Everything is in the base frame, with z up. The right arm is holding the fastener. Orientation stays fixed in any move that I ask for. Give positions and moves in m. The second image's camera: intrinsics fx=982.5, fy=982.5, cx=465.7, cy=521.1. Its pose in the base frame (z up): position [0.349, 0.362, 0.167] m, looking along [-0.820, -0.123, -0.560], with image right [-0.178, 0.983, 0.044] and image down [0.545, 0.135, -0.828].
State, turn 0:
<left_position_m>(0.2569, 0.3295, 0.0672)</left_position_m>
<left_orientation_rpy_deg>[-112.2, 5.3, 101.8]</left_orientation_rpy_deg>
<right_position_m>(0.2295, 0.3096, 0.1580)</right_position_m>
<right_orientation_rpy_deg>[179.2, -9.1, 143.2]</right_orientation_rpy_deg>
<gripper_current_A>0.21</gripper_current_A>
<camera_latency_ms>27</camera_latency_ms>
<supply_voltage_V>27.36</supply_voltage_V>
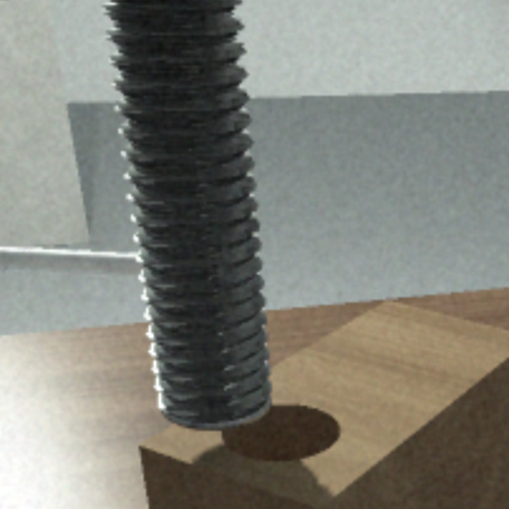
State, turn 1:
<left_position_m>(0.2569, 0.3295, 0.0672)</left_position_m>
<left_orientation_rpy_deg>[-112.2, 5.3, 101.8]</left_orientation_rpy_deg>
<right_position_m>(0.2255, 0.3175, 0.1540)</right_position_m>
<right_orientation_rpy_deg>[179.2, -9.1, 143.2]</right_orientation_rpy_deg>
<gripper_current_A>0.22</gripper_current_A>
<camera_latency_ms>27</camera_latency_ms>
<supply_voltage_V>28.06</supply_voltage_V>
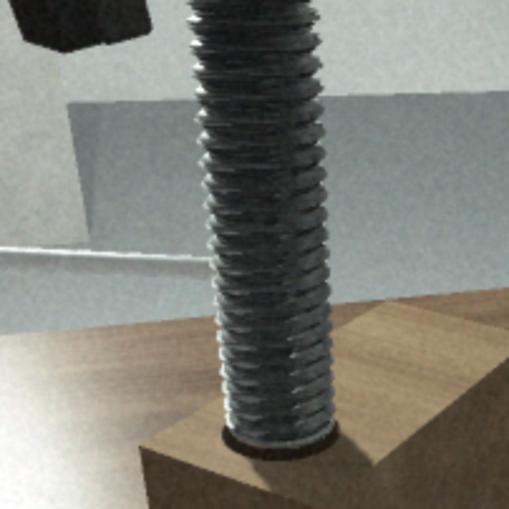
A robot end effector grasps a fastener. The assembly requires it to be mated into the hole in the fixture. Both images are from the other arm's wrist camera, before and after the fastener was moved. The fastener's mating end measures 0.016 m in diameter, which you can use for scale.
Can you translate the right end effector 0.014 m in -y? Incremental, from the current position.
(0.0000, -0.0140, 0.0000)
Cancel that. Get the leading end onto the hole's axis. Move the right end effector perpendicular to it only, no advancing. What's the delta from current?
(0.0004, 0.0001, 0.0000)
